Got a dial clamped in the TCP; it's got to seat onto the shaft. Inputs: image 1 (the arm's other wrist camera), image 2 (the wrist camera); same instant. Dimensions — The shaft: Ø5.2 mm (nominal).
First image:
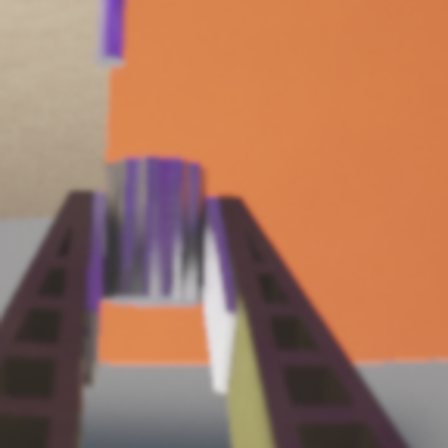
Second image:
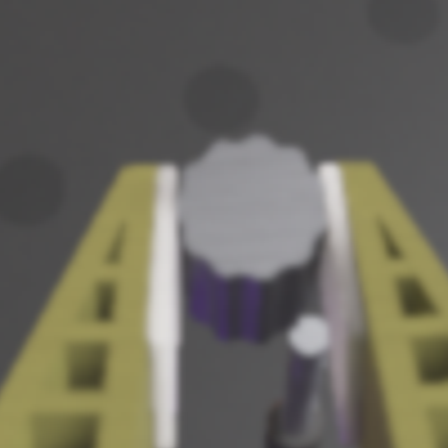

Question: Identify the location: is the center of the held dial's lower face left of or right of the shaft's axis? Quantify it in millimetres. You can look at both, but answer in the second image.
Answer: Left, 8.6 mm

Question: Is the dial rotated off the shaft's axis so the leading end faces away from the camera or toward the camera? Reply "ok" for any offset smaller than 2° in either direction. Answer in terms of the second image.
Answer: ok
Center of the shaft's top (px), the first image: (109, 62)
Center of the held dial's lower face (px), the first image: (156, 167)
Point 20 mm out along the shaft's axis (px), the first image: (105, 175)
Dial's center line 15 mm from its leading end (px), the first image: (153, 255)
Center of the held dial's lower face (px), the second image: (248, 280)
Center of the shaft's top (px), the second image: (310, 335)
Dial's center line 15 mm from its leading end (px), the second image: (250, 233)
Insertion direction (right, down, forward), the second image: [0.02, 0.53, 0.85]
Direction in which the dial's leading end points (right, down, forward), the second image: [0.02, 0.53, 0.85]
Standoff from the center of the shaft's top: 18.1 mm
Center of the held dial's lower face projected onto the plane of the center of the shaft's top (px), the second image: (246, 328)
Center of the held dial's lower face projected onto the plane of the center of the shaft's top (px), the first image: (158, 66)
